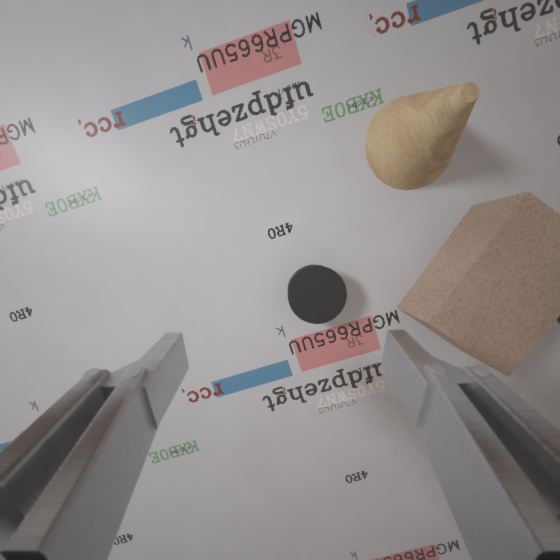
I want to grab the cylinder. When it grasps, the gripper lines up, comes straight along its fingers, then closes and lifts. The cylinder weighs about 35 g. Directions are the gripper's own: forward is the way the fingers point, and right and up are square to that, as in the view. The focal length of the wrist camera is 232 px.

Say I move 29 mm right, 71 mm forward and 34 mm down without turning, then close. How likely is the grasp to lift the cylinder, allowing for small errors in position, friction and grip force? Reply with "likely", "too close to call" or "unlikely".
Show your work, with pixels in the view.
Open fingertips: (260, 328) and (378, 326)
Their height above the table: 25 mm
Way in: clear.
Between the pads: nothing. They close 4 mm short of it.
Answer: unlikely

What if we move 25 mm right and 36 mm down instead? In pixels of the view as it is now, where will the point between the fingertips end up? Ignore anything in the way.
(331, 402)

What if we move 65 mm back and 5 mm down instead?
(287, 545)
